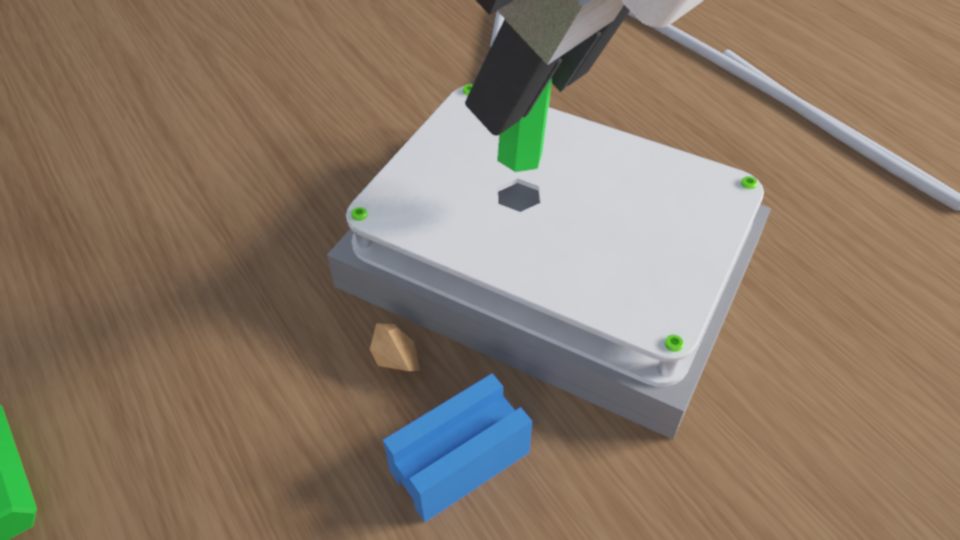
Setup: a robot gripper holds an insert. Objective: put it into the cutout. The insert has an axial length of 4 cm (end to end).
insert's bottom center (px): (519, 160)
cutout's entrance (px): (518, 194)
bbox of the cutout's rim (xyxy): [497, 179, 540, 211]
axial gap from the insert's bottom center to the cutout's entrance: 17 mm
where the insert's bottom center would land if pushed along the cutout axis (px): (517, 201)
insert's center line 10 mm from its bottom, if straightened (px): (520, 133)
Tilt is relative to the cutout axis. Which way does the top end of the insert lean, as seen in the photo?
Right
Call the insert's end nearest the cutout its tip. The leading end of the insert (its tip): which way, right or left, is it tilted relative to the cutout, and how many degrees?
Left, 3°
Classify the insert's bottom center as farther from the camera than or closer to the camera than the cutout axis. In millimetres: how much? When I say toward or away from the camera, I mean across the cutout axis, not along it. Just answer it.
closer, 3 mm
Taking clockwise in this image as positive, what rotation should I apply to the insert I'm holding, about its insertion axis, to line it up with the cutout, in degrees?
-15°
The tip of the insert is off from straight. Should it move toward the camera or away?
away
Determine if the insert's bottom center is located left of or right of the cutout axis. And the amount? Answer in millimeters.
0 mm
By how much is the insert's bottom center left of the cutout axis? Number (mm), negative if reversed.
0
